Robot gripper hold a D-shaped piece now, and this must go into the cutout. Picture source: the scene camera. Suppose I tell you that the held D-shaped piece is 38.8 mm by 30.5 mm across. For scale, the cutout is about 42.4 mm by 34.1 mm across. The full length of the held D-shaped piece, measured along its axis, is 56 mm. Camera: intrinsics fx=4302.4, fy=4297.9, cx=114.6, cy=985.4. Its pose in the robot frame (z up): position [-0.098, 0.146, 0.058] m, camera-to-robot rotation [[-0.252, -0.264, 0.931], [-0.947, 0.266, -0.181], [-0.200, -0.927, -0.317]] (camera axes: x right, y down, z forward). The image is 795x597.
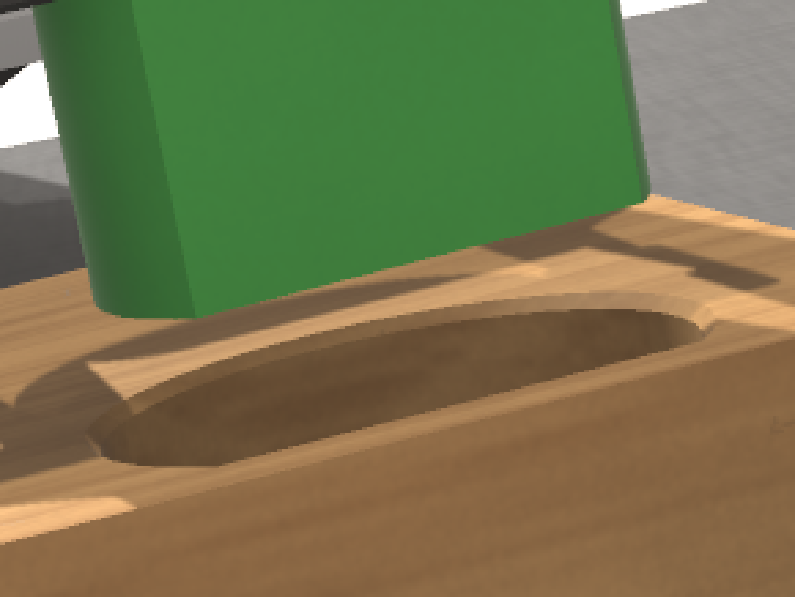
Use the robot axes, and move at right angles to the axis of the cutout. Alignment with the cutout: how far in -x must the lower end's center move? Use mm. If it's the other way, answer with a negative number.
-0.2
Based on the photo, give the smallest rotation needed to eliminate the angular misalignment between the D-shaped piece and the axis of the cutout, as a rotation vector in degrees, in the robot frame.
[0, 0, 0]
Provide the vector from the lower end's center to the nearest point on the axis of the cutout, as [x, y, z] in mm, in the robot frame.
[0.2, -0.2, 0.0]
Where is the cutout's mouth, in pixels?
[397, 375]
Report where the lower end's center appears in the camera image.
[370, 243]
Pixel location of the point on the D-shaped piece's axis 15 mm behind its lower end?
[328, 25]
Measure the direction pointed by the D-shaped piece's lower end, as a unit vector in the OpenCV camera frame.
[0.21, 0.93, 0.32]
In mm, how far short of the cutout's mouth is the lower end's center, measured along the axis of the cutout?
9.4 mm
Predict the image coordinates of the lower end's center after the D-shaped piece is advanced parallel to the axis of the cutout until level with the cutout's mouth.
[395, 376]
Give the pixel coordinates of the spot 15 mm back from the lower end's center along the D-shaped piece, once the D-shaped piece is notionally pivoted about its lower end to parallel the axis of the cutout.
[330, 25]
